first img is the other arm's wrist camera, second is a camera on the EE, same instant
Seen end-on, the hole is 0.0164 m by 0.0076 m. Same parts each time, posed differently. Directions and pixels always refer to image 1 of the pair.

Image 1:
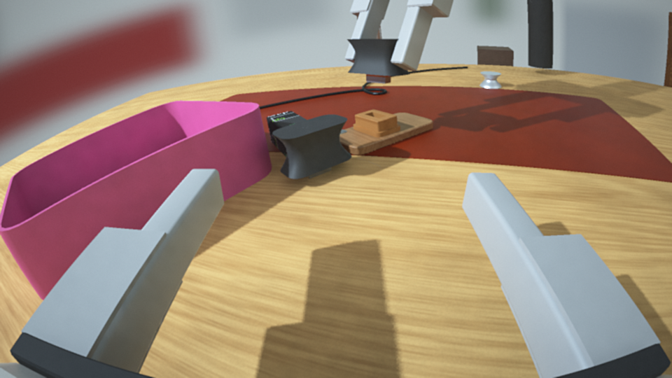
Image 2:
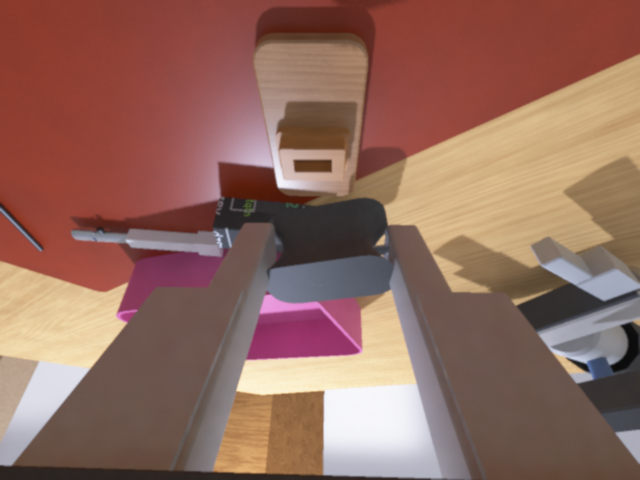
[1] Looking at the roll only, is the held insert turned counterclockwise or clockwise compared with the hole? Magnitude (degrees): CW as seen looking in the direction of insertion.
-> counterclockwise, 15°
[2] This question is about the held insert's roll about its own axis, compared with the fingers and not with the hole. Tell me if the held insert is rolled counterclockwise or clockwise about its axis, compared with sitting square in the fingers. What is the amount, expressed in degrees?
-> counterclockwise, 15°
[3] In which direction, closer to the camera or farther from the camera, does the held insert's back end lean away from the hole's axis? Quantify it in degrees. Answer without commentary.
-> farther, 3°
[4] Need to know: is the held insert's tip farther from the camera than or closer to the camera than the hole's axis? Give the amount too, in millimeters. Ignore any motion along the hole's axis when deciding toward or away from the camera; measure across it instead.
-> closer, 5.9 mm
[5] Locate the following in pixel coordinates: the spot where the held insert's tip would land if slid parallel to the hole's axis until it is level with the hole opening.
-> (381, 116)

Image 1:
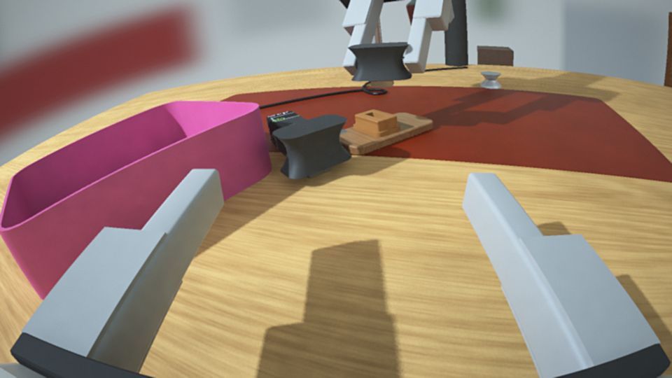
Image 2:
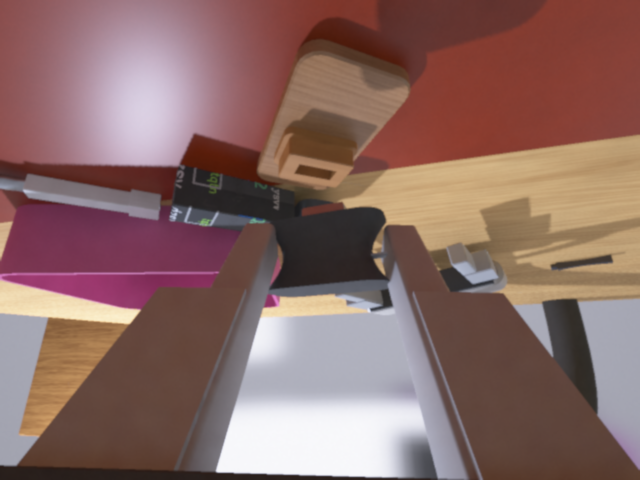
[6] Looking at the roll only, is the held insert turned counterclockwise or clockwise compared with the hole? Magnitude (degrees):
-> counterclockwise, 40°
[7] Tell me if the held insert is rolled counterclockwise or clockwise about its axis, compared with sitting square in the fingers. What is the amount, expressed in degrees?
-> counterclockwise, 17°
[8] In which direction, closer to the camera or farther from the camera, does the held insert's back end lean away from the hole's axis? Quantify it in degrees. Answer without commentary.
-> closer, 2°
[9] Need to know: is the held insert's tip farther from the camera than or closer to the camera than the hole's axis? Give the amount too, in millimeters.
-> farther, 5.3 mm
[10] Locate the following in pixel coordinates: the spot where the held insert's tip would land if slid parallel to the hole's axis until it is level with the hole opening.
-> (384, 112)

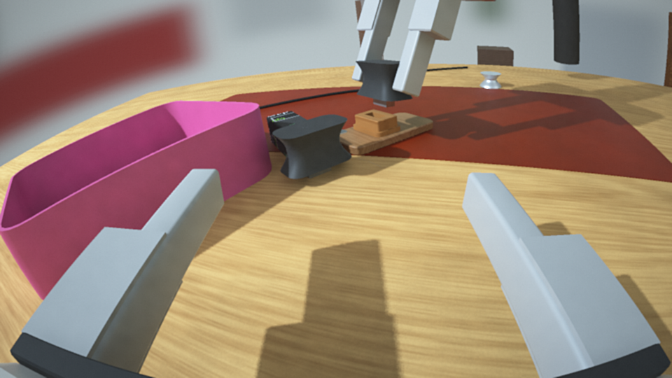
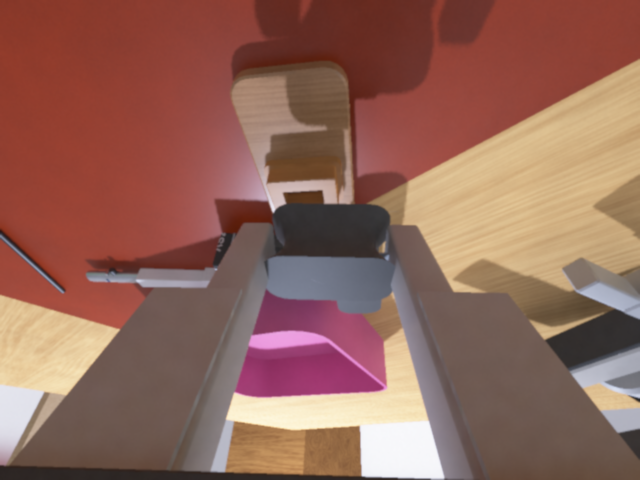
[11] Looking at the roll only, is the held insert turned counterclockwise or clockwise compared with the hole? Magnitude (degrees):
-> clockwise, 5°
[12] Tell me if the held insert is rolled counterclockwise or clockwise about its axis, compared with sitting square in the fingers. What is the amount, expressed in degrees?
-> counterclockwise, 1°
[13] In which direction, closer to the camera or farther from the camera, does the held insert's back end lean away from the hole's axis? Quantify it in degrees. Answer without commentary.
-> farther, 3°
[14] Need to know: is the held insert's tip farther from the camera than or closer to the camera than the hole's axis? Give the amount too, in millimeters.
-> closer, 9.5 mm
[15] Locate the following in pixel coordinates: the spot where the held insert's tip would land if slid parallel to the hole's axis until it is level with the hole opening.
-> (384, 118)

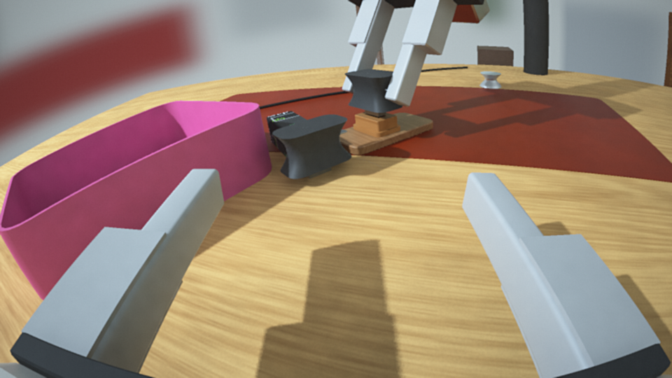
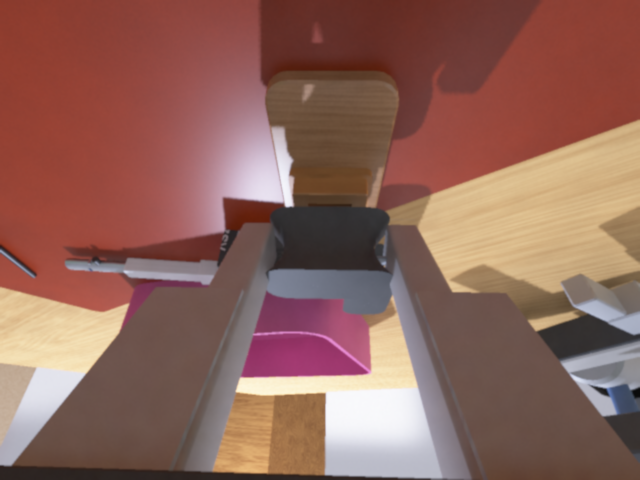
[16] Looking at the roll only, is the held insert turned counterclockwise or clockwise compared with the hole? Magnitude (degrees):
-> 0°
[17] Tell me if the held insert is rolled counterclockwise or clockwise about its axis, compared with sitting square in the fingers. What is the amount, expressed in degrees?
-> 0°
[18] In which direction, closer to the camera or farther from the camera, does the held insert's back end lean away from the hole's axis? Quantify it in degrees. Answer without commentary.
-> 0°
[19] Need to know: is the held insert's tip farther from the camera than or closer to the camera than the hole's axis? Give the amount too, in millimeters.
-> 0.0 mm
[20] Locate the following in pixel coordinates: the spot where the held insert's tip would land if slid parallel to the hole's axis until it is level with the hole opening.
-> (375, 115)

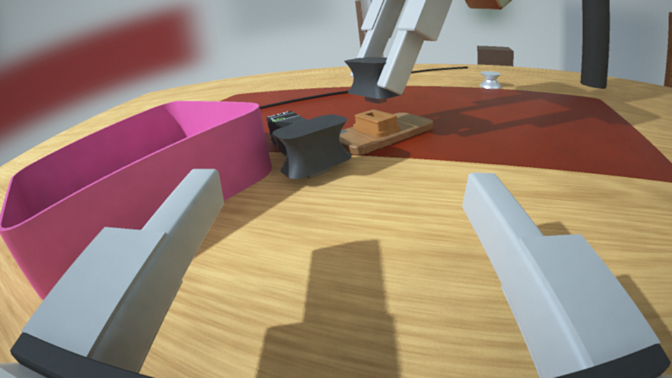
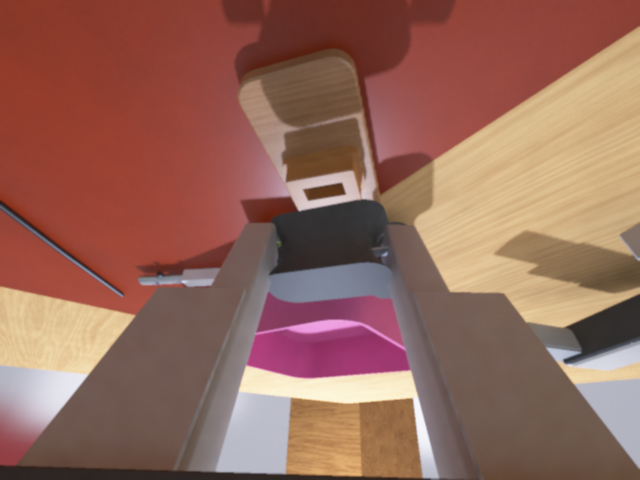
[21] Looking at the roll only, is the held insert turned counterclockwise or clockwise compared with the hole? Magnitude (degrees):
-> counterclockwise, 3°
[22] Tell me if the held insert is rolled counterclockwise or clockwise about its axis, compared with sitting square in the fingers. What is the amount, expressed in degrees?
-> counterclockwise, 18°
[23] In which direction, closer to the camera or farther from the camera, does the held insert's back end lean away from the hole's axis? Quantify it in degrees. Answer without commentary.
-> 0°
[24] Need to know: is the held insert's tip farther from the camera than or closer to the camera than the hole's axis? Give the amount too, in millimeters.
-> closer, 1.6 mm
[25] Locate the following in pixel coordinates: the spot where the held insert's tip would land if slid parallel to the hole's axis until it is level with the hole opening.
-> (377, 115)

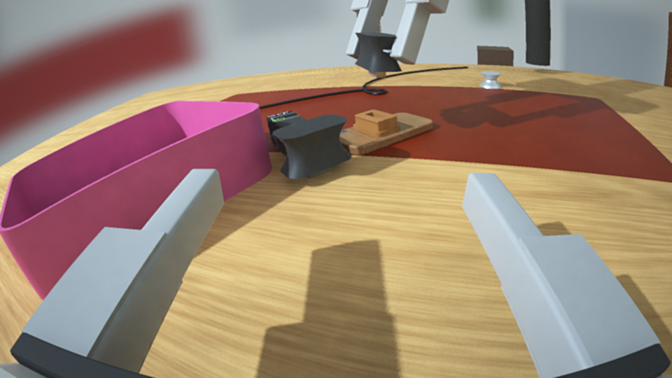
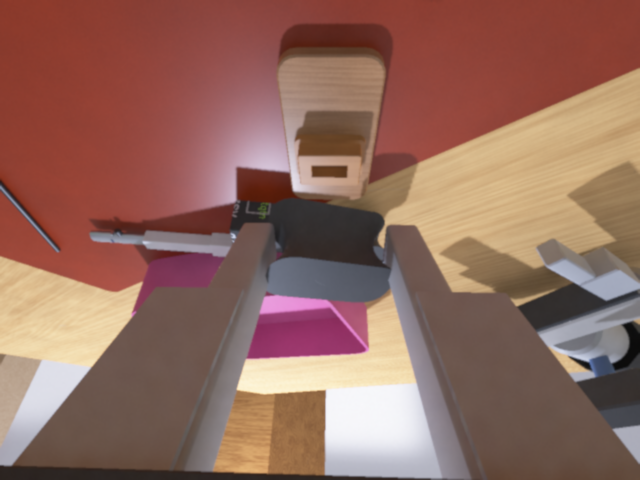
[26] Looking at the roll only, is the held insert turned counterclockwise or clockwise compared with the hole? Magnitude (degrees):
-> clockwise, 18°
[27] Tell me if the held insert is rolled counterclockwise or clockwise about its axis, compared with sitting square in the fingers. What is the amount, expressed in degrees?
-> clockwise, 18°
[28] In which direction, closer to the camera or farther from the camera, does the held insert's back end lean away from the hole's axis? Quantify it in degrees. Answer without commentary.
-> closer, 1°
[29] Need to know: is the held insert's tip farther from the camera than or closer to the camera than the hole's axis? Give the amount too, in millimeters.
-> farther, 4.7 mm
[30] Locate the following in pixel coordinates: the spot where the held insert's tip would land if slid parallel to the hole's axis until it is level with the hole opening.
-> (380, 112)
